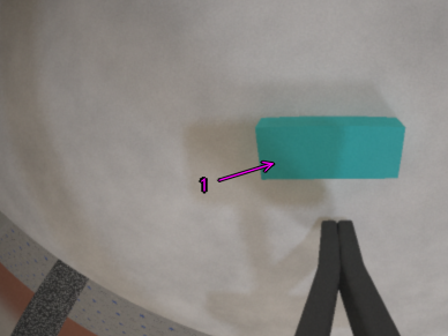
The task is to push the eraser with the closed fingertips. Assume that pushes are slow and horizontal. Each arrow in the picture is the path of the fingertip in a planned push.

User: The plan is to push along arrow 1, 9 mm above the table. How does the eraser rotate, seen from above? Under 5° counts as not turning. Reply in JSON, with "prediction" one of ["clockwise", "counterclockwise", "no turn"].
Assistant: {"prediction": "no turn"}
